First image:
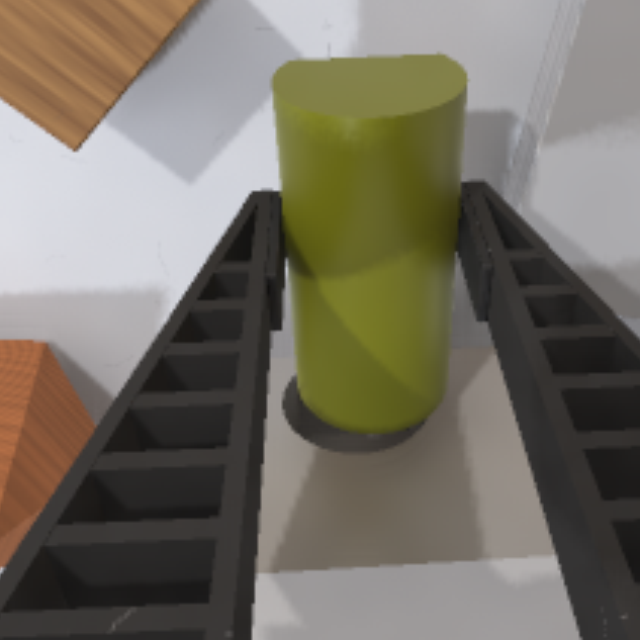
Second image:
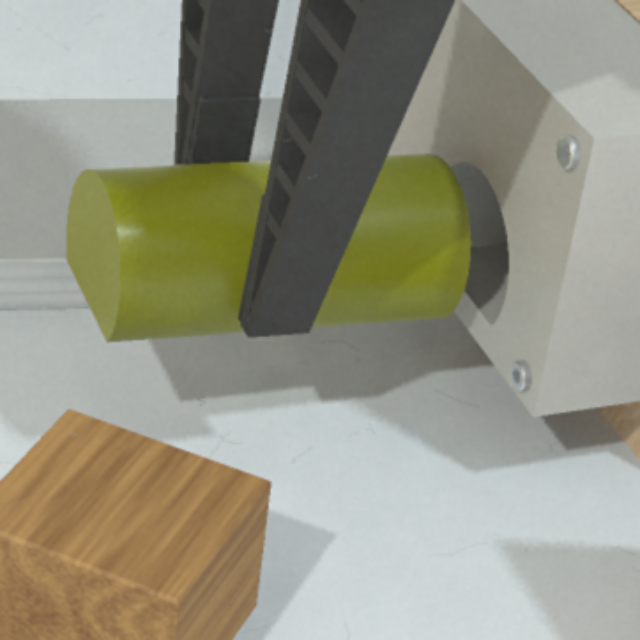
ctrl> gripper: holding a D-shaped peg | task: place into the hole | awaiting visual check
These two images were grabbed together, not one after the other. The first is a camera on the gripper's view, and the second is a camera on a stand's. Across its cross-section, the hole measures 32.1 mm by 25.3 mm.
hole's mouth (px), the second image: (469, 247)
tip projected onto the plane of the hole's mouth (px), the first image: (372, 400)
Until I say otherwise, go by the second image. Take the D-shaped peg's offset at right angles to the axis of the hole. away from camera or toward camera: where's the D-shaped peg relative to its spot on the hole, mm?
away from camera, 2.4 mm
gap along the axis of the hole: 6.7 mm
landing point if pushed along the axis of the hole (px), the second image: (462, 234)
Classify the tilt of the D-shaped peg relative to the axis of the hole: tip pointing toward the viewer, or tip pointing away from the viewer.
away
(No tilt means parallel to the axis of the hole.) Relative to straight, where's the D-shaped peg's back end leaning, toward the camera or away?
It's leaning toward the camera.
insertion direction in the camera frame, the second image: [0.96, -0.14, 0.26]
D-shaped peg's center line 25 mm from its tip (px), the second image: (308, 245)
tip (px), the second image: (430, 238)
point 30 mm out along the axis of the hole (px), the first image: (354, 282)
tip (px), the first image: (372, 375)
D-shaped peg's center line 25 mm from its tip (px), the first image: (371, 281)
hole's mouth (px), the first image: (356, 398)
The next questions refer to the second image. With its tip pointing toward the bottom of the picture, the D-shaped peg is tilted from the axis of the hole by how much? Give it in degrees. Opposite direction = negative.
3
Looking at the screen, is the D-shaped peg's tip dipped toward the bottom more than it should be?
Yes
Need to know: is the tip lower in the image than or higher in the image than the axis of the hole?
higher
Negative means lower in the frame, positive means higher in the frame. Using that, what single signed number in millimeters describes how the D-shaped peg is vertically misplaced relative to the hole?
+2.5 mm
